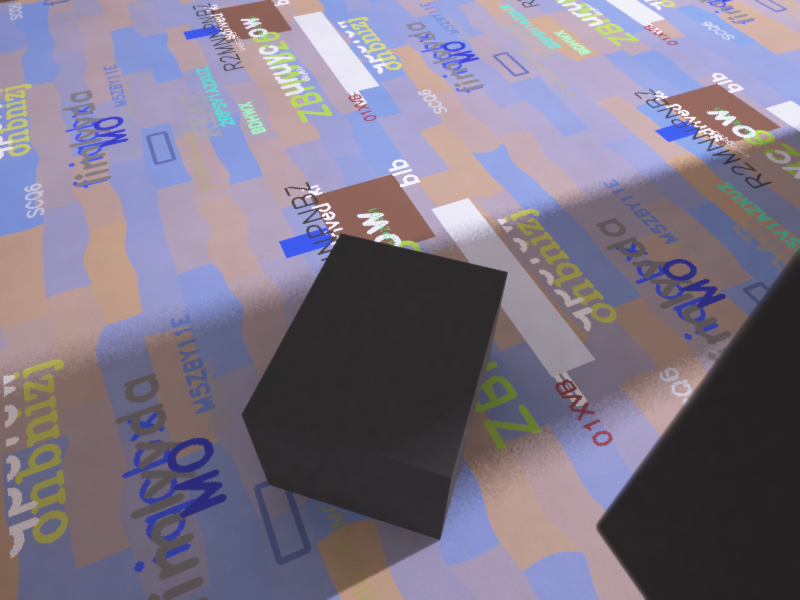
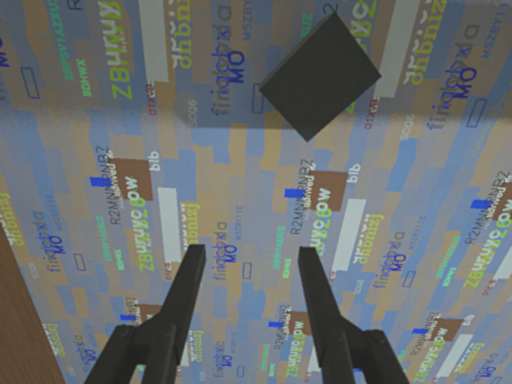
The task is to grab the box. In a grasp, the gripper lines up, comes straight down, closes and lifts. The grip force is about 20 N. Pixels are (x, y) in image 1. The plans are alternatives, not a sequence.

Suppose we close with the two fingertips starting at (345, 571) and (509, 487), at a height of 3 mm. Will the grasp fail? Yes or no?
Yes

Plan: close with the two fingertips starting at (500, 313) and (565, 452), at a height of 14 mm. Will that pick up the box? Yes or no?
No

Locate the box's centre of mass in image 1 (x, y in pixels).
(387, 378)
